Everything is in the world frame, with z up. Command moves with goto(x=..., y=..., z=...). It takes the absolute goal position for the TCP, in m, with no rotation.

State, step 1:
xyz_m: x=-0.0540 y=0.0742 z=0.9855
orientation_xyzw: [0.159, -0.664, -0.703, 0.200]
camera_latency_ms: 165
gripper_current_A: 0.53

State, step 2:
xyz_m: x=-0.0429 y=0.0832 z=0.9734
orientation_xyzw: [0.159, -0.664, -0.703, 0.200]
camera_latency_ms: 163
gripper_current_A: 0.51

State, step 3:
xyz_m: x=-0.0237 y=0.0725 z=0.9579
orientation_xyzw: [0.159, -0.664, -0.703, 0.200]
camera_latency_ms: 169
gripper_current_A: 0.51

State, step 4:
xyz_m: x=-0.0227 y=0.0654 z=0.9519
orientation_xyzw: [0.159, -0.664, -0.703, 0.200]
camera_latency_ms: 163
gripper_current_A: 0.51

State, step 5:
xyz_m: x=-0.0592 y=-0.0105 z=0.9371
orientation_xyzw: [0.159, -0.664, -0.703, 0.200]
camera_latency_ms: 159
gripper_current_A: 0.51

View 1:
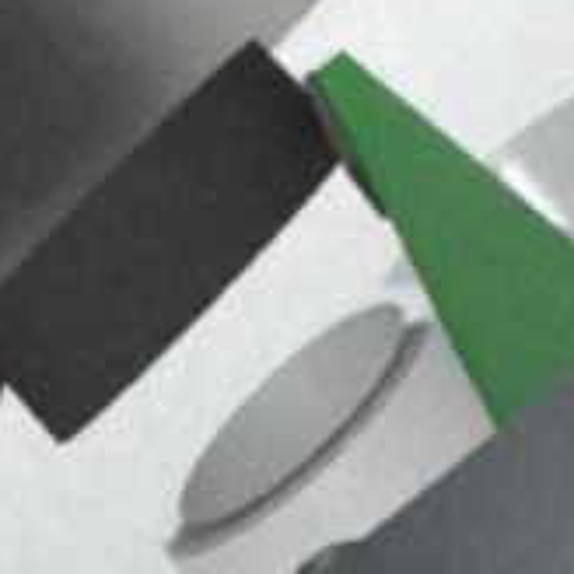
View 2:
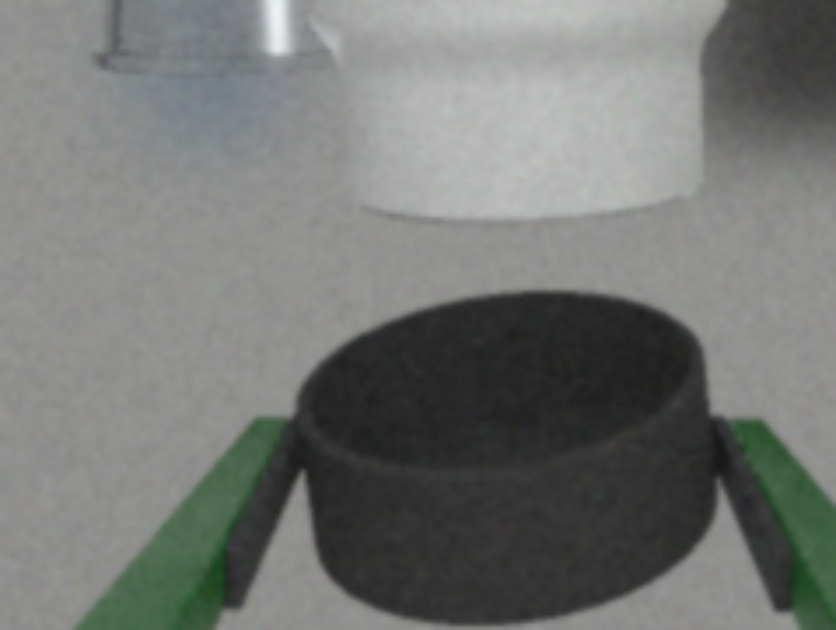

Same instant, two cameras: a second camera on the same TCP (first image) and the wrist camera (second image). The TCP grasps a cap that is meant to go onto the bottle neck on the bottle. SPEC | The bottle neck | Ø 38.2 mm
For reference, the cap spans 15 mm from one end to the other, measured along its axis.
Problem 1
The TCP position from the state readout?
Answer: x=-0.0592 y=-0.0105 z=0.9371
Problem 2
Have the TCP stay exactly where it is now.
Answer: goto(x=-0.0592, y=-0.0105, z=0.9371)
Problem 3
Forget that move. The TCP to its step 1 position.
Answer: goto(x=-0.0540, y=0.0742, z=0.9855)
